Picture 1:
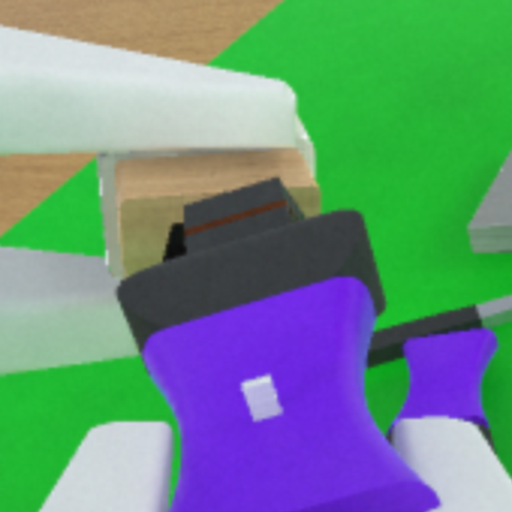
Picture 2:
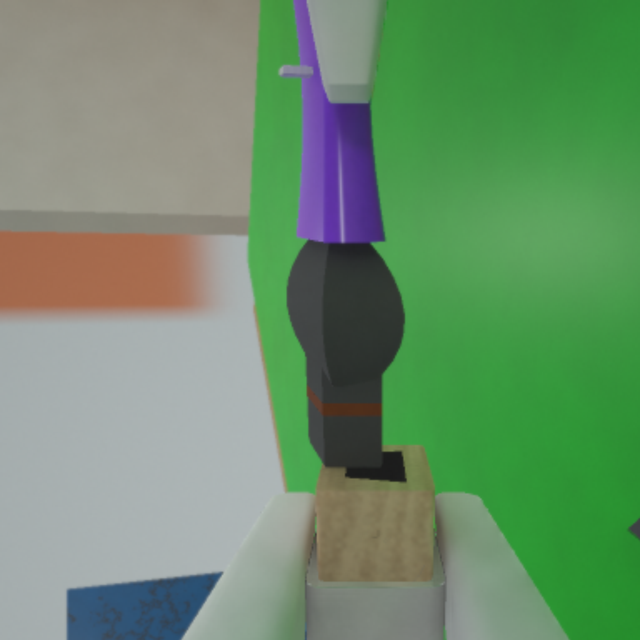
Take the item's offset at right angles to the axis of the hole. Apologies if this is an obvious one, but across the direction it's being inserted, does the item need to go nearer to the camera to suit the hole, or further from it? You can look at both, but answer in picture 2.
nearer
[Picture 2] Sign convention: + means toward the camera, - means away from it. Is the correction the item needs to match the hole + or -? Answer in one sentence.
The correction is +.
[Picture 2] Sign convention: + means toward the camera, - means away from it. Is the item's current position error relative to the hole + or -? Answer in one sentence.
The error is -.
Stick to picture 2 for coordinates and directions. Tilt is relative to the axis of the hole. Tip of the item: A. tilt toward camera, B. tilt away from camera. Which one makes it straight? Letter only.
A
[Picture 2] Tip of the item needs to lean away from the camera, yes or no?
No
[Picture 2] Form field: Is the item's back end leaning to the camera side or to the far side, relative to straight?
The back end leans 4° to the camera side.
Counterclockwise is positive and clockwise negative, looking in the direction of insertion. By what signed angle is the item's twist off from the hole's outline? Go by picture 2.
+16°
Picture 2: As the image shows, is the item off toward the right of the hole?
No
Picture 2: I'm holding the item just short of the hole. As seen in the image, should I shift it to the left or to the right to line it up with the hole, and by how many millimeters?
To the right, 4 mm
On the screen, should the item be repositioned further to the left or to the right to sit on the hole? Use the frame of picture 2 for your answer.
It should be repositioned further to the right.
